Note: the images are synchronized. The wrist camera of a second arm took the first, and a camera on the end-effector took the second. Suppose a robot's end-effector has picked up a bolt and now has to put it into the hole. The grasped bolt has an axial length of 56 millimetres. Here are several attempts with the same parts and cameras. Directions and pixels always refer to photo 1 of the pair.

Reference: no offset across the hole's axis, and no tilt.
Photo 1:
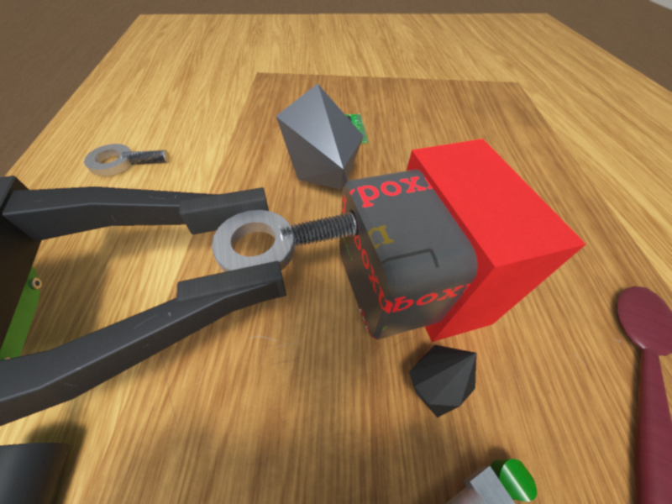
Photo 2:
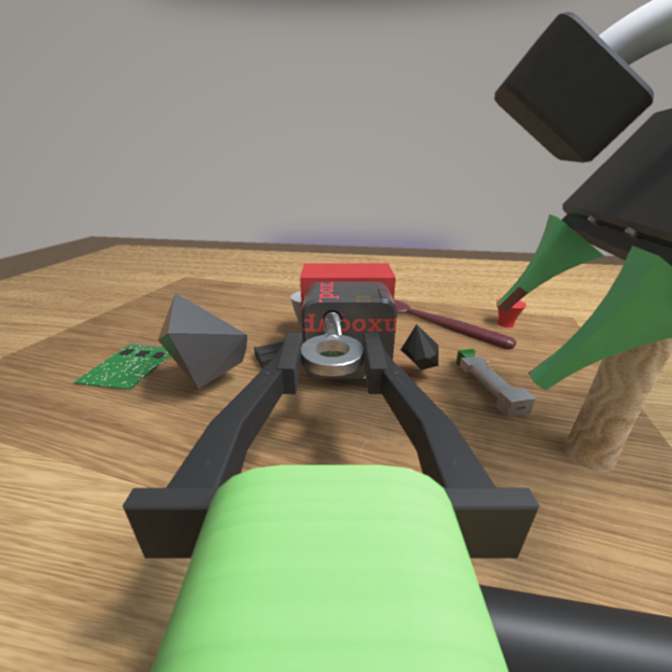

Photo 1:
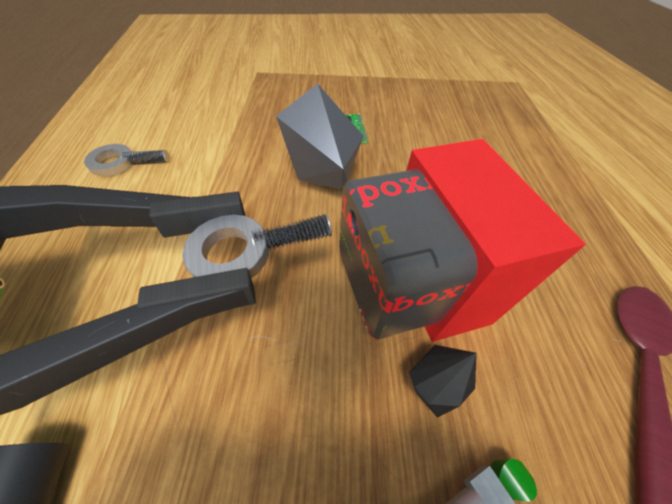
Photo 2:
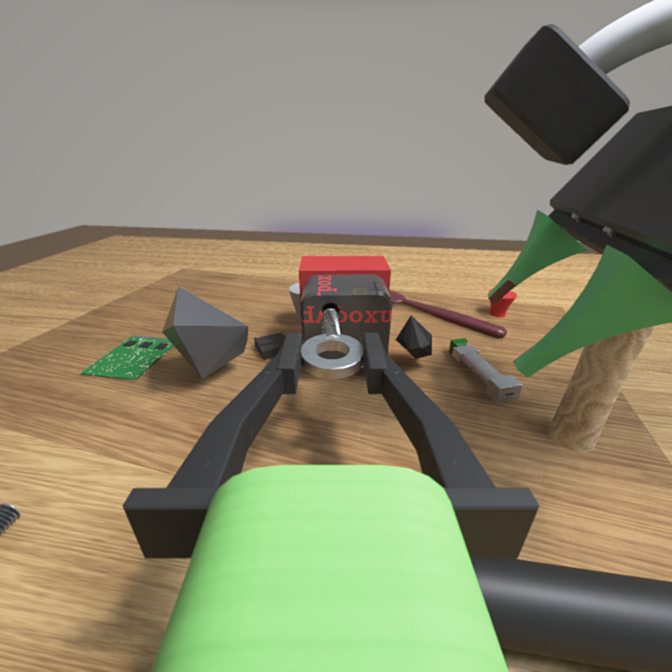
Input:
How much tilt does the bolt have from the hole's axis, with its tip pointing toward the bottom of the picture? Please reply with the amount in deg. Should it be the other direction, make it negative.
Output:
-2
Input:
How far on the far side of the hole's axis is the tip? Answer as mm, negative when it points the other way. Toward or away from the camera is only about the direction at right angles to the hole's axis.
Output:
-1.4
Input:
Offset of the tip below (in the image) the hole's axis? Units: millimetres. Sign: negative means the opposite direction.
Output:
-1.5
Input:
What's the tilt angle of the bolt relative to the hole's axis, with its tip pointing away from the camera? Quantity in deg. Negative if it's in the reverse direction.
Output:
-1
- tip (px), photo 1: [328, 224]
